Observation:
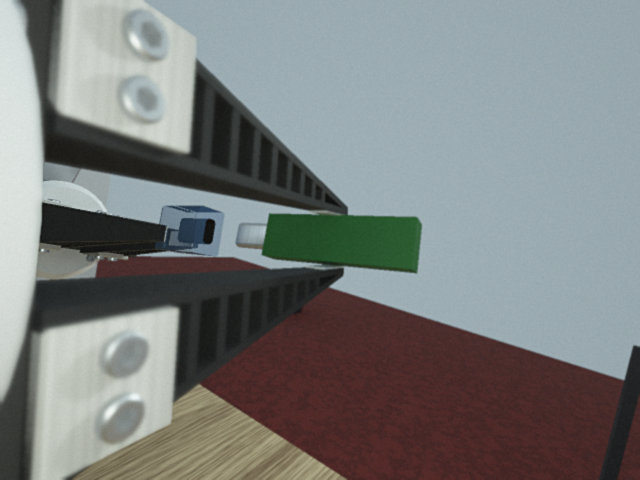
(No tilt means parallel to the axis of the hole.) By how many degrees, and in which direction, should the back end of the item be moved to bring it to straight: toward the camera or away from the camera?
2.6°, toward the camera
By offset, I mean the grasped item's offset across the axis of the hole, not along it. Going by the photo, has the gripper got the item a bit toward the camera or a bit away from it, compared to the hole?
A bit away from the camera, 6 mm.
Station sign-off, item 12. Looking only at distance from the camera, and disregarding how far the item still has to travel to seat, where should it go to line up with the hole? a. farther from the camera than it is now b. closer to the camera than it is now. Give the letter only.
b
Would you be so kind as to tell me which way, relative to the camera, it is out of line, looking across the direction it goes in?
Away from the camera
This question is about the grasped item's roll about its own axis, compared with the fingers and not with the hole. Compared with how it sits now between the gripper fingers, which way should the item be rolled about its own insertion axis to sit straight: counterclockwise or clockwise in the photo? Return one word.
counterclockwise
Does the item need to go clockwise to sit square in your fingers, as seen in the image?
No
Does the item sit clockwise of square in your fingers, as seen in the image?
Yes
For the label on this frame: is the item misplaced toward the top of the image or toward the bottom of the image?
Bottom
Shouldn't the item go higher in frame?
Yes
